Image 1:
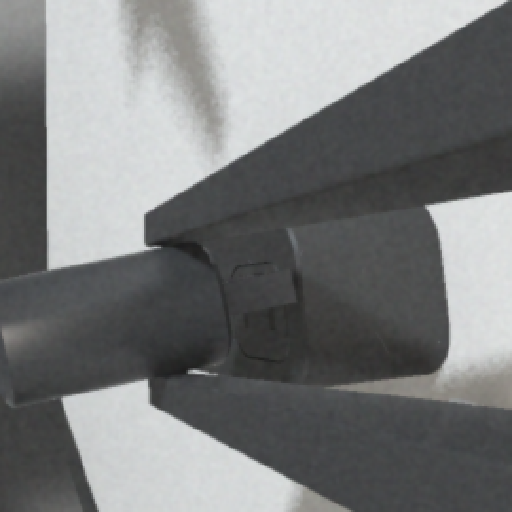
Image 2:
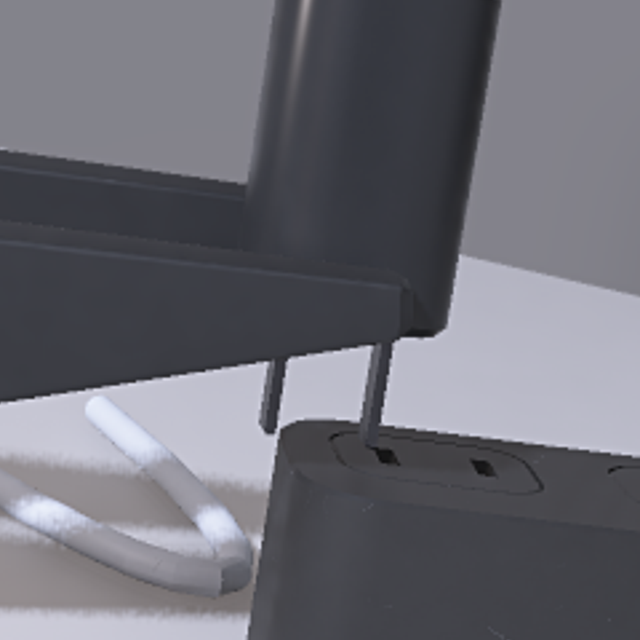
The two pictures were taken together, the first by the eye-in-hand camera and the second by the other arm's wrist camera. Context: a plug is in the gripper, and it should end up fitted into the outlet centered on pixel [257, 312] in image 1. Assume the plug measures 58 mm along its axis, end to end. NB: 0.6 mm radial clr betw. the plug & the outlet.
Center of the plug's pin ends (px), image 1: (278, 286)
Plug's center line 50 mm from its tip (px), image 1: (30, 337)
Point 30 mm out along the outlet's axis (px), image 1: (123, 327)
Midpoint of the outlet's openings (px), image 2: (435, 462)
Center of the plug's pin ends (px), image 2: (316, 438)
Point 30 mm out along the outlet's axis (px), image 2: (475, 232)
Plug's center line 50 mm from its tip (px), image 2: (381, 35)
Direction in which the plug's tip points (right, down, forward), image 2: [-0.15, 0.98, 0.15]
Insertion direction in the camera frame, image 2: [-0.14, 0.96, 0.24]
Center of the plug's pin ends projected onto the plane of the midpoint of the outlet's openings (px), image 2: (313, 458)
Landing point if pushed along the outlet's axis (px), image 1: (291, 284)
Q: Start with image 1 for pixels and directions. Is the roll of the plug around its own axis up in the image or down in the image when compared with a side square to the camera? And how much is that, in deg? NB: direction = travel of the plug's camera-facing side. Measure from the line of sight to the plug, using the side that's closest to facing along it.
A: Down, 4°
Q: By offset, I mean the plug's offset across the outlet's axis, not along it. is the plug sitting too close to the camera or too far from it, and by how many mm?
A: too close to the camera, 16.7 mm
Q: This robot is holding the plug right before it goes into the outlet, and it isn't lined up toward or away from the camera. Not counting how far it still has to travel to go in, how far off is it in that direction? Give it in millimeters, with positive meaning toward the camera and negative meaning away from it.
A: +16.7 mm
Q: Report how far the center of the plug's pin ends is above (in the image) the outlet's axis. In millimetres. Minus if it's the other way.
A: 4.8
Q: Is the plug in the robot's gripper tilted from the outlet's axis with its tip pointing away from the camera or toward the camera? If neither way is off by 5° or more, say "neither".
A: neither
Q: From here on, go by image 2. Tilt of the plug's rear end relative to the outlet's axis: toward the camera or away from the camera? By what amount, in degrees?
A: Away, 5°
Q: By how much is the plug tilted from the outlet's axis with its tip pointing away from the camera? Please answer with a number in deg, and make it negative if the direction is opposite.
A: -5
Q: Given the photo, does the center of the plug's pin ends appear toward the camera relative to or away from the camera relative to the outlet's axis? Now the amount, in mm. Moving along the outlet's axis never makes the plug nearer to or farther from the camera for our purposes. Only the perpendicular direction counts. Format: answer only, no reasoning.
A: Toward, 8.4 mm
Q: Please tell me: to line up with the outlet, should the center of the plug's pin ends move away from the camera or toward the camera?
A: Away
